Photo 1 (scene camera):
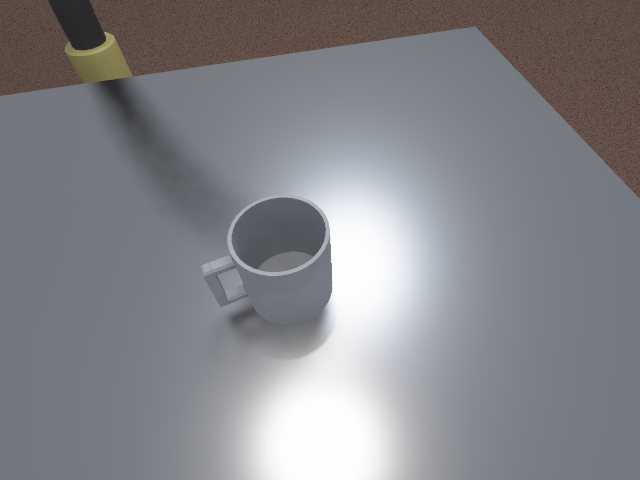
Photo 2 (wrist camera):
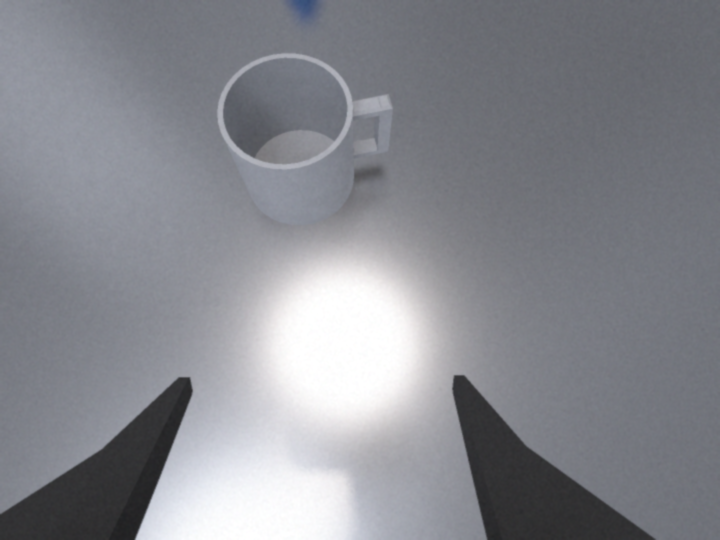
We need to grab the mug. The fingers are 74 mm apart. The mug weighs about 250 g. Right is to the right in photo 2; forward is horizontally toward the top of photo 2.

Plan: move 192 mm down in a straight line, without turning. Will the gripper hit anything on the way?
No
